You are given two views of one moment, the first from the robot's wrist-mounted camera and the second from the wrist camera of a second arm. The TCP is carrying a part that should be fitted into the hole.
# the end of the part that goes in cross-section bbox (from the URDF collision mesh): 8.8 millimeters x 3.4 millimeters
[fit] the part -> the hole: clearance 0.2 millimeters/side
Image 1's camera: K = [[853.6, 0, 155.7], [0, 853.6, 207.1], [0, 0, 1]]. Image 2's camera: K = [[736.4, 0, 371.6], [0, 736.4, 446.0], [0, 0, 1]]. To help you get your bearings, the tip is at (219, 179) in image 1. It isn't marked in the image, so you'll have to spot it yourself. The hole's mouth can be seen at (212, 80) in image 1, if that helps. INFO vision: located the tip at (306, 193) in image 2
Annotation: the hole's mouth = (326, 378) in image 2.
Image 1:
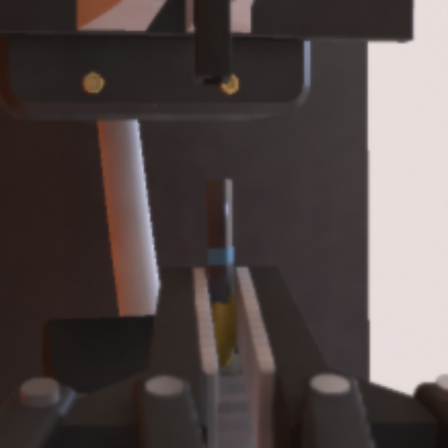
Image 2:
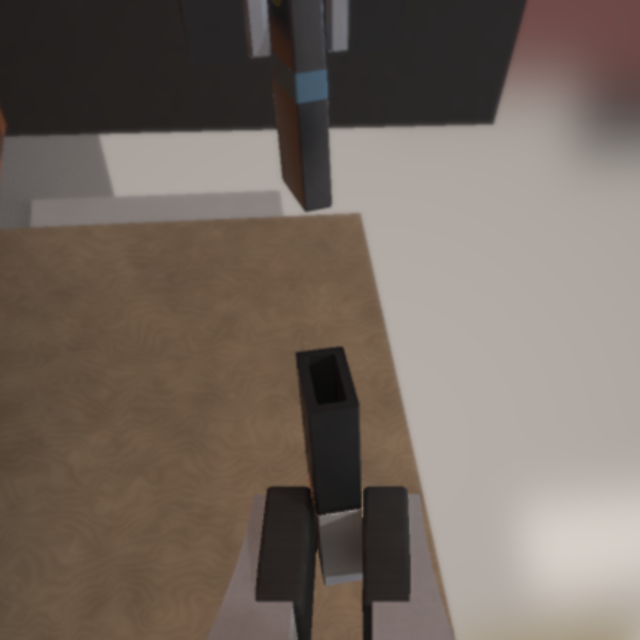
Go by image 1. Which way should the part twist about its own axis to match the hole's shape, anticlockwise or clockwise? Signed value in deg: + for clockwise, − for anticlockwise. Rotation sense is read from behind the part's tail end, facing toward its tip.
10.9
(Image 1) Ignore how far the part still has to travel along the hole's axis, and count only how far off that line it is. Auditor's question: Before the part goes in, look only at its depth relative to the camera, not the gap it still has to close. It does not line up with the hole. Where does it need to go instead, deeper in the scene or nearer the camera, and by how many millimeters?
Deeper in the scene, 10.8 mm
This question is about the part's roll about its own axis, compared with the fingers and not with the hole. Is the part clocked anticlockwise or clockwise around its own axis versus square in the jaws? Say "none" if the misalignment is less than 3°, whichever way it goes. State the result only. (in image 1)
Anticlockwise
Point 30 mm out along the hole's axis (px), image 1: (214, 242)
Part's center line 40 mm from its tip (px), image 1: (222, 410)
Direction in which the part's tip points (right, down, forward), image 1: [-0.02, -1.00, 0.00]
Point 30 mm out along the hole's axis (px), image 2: (309, 134)
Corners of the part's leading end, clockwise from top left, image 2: (282, 180), (308, 175), (332, 207), (305, 212)
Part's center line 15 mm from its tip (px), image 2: (296, 51)
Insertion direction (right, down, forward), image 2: [0.01, 0.69, 0.73]
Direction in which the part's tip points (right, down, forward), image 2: [0.01, 0.70, 0.72]
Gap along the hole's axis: 18.6 mm
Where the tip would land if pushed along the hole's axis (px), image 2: (316, 324)
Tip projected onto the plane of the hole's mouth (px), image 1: (218, 72)
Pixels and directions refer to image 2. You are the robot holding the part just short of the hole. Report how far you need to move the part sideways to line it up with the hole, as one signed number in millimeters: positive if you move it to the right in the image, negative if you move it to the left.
+0.7 mm
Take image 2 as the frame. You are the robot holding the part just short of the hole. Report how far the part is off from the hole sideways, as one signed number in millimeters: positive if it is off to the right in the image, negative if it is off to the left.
-0.7 mm
